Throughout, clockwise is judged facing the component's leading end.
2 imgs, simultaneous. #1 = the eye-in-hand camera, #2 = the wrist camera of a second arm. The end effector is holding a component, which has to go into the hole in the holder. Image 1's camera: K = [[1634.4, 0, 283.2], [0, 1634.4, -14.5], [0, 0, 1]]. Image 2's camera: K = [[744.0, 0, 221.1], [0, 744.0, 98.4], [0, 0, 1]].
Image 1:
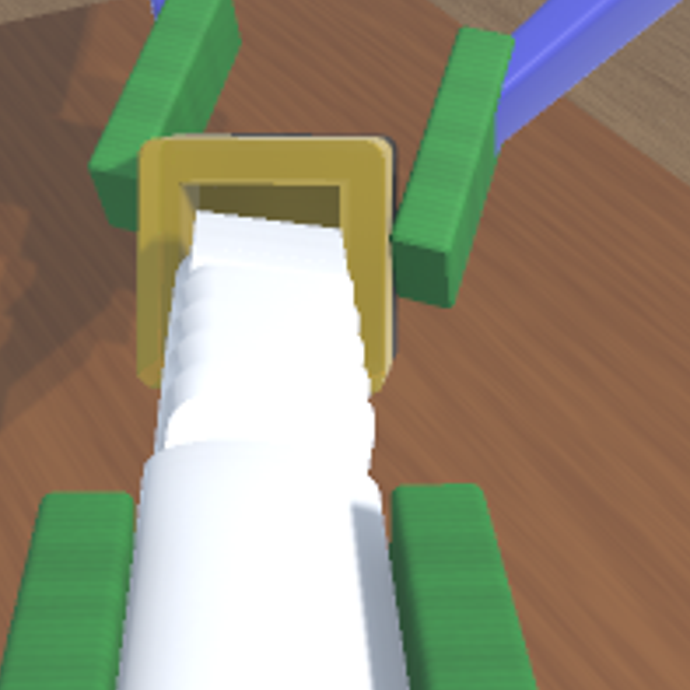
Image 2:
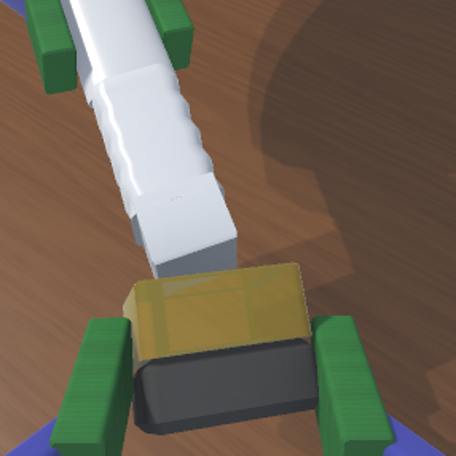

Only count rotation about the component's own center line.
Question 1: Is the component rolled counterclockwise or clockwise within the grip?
Counterclockwise
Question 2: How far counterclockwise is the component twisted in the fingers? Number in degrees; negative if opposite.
8.8
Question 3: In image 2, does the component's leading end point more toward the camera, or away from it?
Toward
